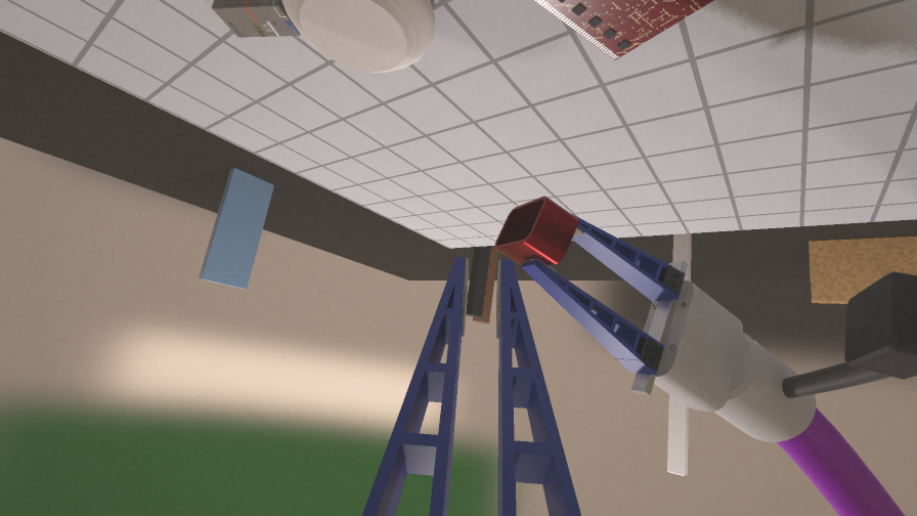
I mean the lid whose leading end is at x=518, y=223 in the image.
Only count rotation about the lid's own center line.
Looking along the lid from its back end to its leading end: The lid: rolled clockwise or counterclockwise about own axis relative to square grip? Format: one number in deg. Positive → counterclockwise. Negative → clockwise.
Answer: 5
